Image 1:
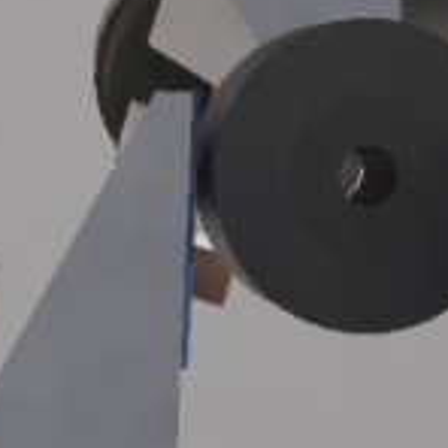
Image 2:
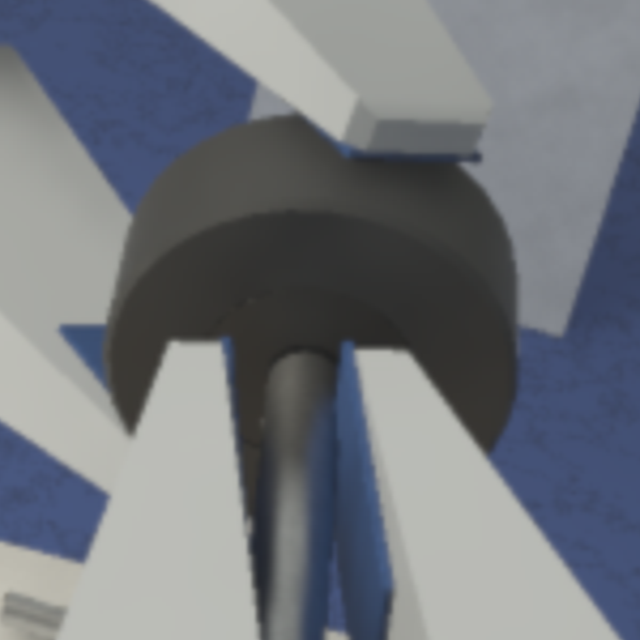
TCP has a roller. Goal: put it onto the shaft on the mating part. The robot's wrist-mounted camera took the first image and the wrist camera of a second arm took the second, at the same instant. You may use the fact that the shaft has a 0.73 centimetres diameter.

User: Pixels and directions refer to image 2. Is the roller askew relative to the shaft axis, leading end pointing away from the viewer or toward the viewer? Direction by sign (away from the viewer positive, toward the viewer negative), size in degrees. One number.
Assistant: 4

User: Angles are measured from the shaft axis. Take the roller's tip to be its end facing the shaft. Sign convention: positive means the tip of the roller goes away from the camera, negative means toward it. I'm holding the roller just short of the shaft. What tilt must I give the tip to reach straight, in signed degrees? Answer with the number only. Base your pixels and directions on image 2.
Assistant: -4
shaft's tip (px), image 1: x=334, y=171
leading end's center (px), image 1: x=335, y=170
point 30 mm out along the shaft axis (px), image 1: x=380, y=178
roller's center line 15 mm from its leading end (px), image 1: x=366, y=175
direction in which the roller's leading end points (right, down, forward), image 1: [-0.15, 0.01, 0.99]
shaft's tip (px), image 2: x=305, y=384
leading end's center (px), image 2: x=306, y=376
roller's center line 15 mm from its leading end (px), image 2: x=315, y=288
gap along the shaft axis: 2 mm
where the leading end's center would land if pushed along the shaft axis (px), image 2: x=305, y=385
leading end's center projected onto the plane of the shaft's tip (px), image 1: x=333, y=170
